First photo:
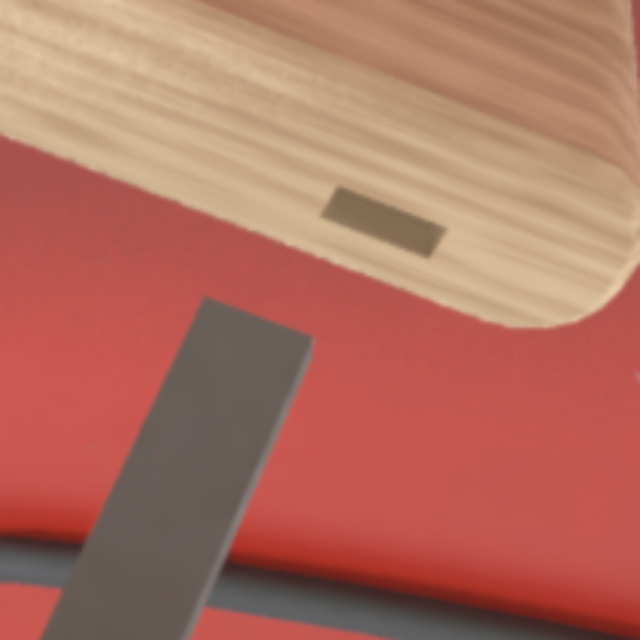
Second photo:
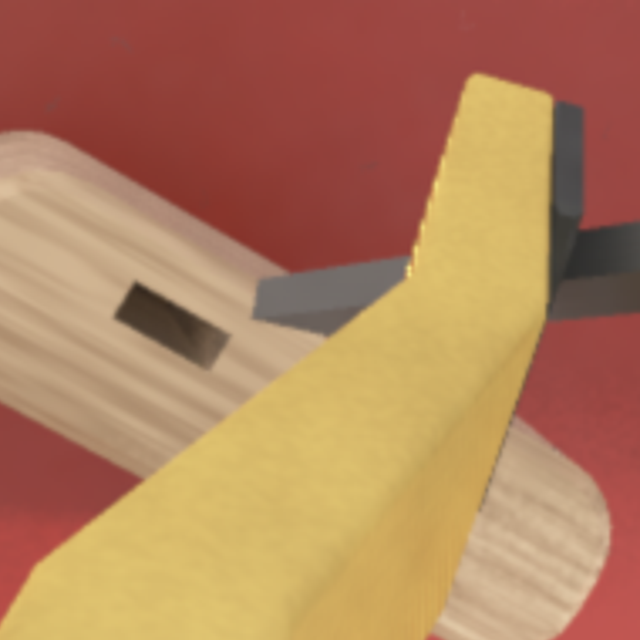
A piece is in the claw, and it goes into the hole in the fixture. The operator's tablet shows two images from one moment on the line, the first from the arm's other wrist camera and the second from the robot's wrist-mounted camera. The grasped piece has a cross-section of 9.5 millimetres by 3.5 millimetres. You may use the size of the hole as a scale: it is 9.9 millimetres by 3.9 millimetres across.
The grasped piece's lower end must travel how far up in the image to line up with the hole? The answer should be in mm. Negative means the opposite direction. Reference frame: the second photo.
-2.4
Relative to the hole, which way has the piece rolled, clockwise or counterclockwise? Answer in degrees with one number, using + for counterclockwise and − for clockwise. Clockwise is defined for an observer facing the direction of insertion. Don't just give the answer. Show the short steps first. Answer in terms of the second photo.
Across its tip, its midline runs from [300, 330] to [307, 291]
Matched to the hole, that would run from [295, 328] to [312, 293]
So it's rolled about 17° counterclockwise
=> 17
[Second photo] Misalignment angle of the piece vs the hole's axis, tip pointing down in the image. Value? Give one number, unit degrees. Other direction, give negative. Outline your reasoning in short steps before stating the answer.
Tip at [304, 310]
30 mm back along its center line: [489, 287]
If it were straight, that would be at [368, 375]
The difference has a component of 75.7 px up in the image
At about 13.35 px/mm, that's 75.7 / 13.35 = 5.7 mm
Its tail end leans asin(5.7 / 30) = 11° that way, so its tip points down in the image
=> 11
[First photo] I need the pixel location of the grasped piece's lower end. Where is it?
[257, 327]
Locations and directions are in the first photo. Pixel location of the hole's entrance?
[383, 222]
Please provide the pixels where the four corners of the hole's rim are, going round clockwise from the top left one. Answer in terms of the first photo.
[337, 185], [448, 228], [428, 259], [319, 217]
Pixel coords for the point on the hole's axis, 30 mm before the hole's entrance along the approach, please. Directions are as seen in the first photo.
[366, 495]
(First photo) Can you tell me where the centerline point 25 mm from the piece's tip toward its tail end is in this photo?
[136, 593]
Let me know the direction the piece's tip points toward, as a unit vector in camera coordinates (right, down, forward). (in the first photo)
[0.45, -0.70, 0.56]
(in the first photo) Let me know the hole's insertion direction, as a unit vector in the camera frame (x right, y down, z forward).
[0.21, -0.55, 0.81]
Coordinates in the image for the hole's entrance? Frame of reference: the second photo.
[172, 326]
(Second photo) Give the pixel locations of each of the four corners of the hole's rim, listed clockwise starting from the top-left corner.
[135, 279], [232, 335], [209, 372], [111, 317]
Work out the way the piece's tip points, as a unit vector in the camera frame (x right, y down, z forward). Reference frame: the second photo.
[-0.59, 0.10, 0.80]
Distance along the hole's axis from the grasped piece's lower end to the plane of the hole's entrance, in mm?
9.3 mm
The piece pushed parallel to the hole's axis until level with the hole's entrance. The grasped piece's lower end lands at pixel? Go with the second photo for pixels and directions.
[288, 294]
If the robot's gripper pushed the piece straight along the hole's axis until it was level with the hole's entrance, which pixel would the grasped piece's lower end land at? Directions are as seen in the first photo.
[267, 251]
